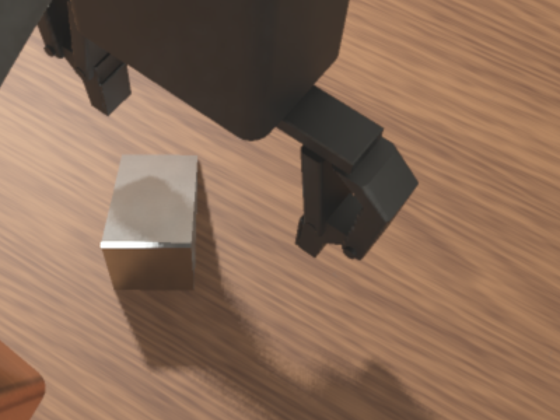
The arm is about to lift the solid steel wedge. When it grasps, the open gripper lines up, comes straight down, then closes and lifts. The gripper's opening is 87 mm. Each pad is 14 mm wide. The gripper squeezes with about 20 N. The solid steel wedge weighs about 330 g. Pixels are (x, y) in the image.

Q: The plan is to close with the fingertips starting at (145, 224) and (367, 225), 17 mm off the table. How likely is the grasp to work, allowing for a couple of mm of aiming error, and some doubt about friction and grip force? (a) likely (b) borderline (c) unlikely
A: c
